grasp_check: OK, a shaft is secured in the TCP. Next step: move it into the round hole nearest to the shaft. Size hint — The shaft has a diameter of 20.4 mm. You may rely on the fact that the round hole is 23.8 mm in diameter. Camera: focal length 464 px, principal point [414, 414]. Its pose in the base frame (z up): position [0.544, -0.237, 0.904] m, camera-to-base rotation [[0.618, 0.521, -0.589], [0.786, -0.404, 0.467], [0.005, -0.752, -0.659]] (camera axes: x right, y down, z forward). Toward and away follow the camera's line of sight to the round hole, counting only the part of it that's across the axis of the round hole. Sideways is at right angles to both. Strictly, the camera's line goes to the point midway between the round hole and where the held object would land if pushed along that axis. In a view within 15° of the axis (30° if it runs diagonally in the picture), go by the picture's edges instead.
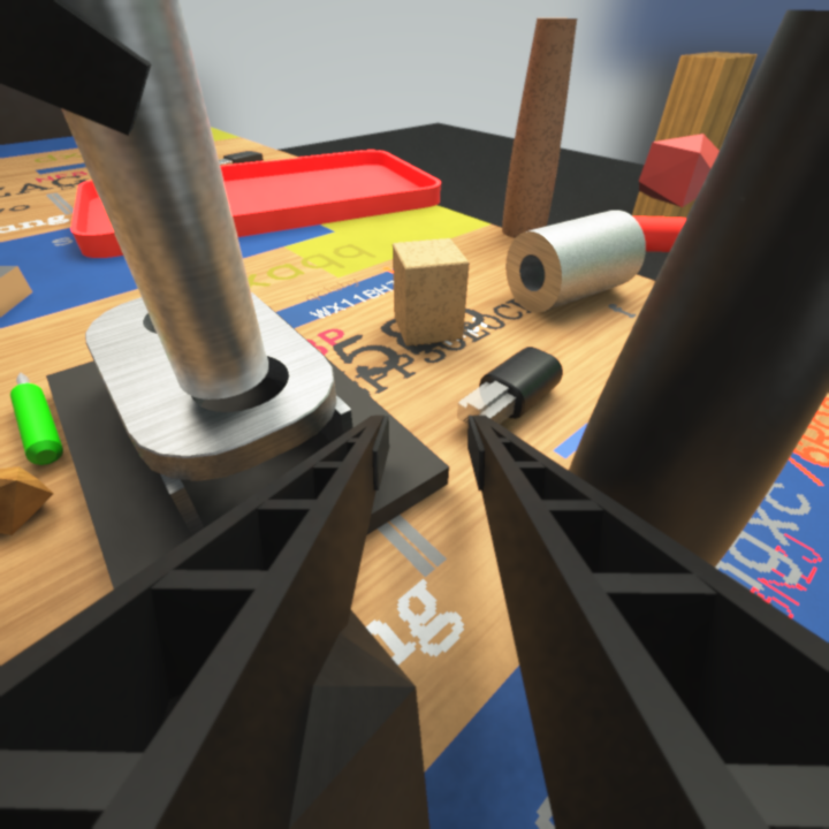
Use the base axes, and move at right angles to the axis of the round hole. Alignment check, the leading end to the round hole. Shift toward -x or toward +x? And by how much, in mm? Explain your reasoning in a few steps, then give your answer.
Move to the right ≈ 2.9 mm, along [0.22, 0.98, 0.00]
Move further from the camera ≈ 2.5 mm, along [-0.98, 0.22, 0.00]
x: 2.9 × 0.22 + 2.5 × -0.98 = -1.8 mm
So: 1.8 mm -x

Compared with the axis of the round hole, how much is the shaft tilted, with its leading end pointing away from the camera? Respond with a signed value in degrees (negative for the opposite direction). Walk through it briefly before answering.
If it were straight, the shaft would be seen about 57° from end-on
It's seen about 55° from end-on
Its tail end leans 57 - 55 = 2° nearer to the camera, so its leading end points further from the camera
So: 2

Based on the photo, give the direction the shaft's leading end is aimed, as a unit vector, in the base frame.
[-0.03, 0.01, -1.00]

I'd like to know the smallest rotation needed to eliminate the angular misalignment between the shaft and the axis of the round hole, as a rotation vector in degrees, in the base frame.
[-1, -2, 0]

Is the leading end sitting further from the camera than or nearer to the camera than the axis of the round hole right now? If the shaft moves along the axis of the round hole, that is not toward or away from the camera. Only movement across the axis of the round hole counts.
nearer

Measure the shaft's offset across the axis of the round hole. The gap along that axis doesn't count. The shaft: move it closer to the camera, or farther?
Farther

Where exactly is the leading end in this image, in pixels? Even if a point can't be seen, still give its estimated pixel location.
[224, 370]

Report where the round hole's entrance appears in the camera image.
[240, 380]

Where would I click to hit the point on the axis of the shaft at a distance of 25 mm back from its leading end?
[191, 270]

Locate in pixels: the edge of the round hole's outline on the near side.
[250, 408]

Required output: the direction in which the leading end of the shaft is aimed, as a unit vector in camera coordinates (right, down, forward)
[-0.02, 0.73, 0.68]

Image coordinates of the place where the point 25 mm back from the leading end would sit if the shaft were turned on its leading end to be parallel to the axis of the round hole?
[191, 269]

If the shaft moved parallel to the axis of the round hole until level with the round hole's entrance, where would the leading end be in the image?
[230, 389]
